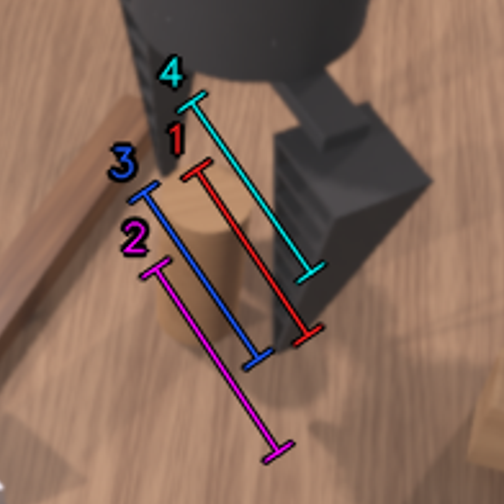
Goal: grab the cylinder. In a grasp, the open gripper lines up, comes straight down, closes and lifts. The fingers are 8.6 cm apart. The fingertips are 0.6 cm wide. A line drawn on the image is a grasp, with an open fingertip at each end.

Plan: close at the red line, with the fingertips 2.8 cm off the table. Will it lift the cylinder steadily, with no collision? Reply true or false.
false
